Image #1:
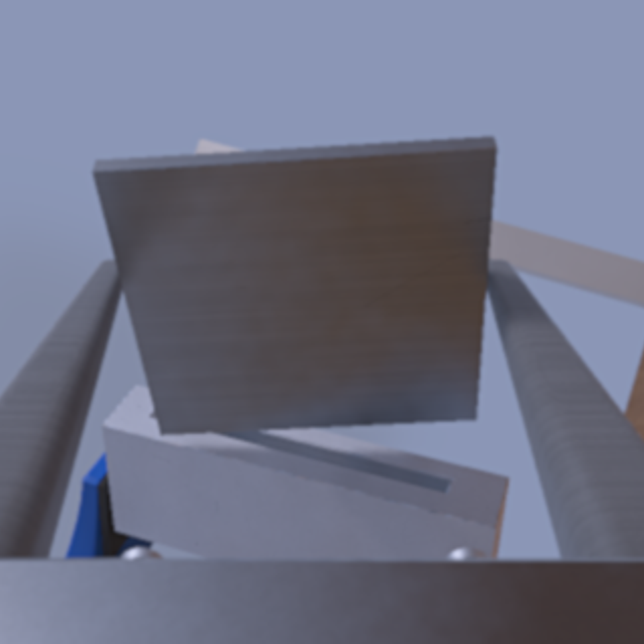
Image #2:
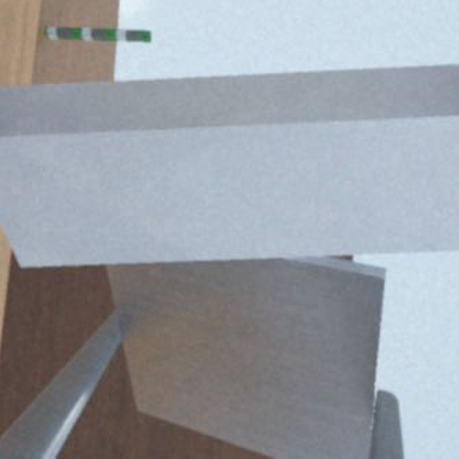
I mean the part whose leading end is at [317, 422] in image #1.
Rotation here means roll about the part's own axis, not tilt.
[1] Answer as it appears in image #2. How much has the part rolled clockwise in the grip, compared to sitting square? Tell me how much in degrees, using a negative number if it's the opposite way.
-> 0
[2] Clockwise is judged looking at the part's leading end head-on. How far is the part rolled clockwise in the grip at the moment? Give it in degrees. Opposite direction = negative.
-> 0
